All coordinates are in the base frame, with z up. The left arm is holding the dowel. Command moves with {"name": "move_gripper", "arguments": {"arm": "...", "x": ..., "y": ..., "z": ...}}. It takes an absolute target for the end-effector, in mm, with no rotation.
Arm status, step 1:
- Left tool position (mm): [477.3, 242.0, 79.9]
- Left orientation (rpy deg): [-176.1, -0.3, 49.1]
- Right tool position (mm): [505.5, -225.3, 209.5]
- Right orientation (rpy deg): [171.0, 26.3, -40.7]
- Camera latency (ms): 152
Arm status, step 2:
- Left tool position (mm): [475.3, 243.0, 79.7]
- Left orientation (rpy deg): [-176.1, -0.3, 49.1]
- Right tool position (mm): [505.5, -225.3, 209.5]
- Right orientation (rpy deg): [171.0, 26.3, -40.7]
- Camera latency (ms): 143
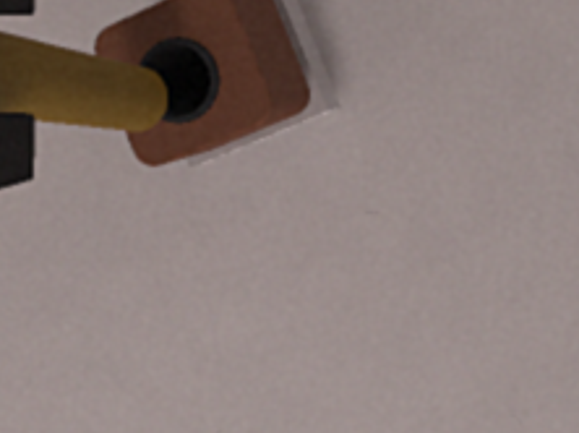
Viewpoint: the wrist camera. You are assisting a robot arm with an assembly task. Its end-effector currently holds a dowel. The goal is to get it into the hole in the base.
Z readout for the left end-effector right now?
79.7
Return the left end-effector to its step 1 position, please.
{"name": "move_gripper", "arguments": {"arm": "left", "x": 477.3, "y": 242.0, "z": 79.9}}
